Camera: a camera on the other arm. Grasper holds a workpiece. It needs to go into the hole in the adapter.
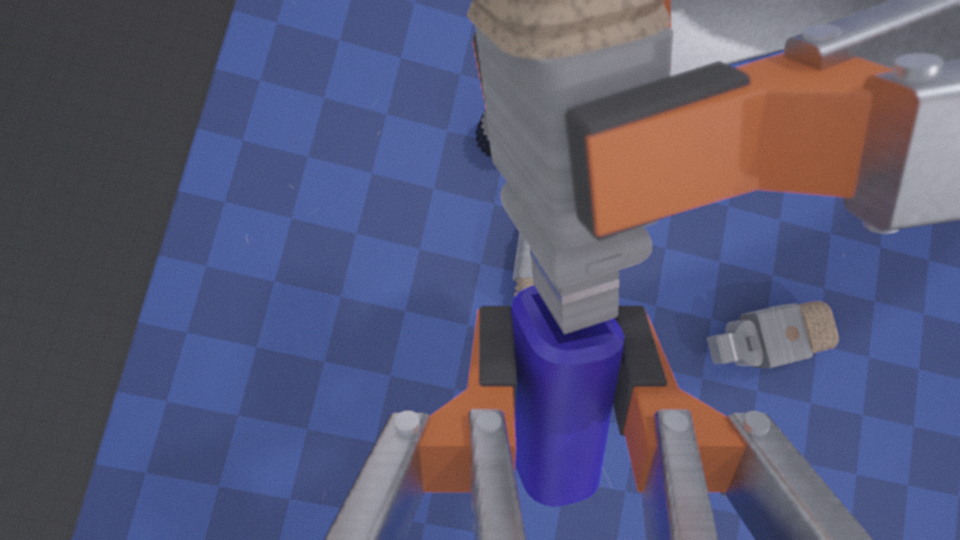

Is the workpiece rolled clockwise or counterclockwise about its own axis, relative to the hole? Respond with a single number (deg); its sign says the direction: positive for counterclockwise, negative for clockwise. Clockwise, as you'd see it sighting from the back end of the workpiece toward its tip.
1.5
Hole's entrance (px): [569, 313]

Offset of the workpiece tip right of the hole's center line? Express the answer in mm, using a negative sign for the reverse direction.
0.6
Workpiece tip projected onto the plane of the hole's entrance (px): [572, 318]

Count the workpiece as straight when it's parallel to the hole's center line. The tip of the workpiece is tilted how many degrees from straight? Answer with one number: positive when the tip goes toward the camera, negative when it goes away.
-3.9°
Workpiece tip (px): [573, 301]

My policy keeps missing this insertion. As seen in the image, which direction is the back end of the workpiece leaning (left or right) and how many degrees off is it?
Left, 6.0 degrees

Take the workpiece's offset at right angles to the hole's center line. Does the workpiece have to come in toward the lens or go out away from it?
out
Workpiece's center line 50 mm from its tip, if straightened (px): [598, 59]
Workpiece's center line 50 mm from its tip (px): [564, 67]
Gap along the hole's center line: 4.8 mm

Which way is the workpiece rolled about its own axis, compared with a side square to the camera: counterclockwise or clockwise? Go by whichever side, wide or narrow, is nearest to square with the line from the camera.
Counterclockwise
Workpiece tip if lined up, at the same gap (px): [571, 295]
